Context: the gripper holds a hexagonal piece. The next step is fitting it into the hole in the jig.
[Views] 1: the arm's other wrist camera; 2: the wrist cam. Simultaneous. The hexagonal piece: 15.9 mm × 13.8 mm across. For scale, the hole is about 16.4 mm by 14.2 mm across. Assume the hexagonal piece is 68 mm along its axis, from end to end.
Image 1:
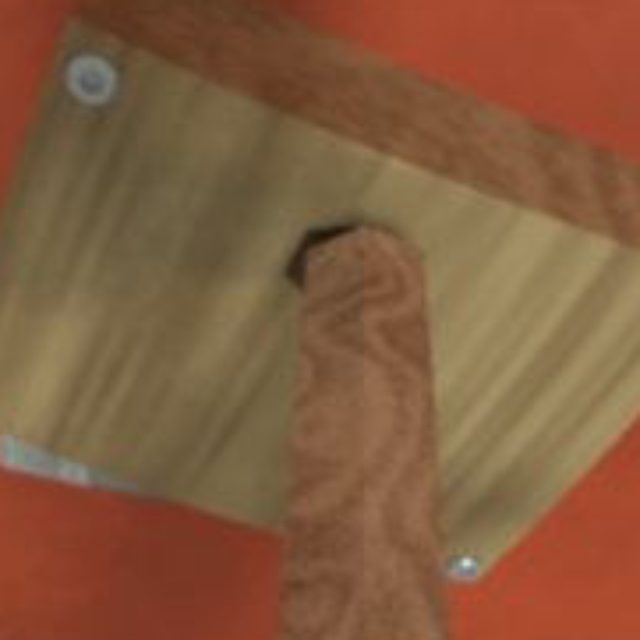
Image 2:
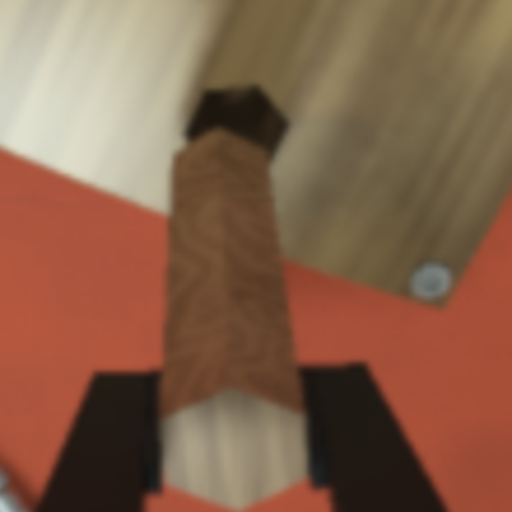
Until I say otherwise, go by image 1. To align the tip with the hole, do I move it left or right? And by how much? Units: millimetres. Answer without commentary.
Left, 2.5 mm
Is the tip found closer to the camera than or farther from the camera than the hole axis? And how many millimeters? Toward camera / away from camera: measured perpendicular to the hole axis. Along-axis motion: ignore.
Closer, 4.6 mm
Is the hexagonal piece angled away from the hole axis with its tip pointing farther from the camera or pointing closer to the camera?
Closer
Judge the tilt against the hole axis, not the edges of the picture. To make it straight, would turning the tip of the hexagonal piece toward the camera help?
No
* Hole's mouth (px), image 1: (345, 269)
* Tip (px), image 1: (365, 275)
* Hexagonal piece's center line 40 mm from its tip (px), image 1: (364, 551)
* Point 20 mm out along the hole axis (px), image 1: (340, 377)
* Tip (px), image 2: (220, 177)
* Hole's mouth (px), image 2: (236, 130)
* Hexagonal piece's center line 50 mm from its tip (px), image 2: (229, 357)
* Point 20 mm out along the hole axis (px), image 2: (241, 190)
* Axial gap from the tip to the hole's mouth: 6.7 mm
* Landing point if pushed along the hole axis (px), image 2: (219, 158)
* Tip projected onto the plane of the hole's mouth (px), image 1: (365, 242)
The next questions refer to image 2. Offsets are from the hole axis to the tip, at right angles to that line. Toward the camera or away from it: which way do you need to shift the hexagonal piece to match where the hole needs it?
Toward
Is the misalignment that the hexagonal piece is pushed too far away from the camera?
Yes
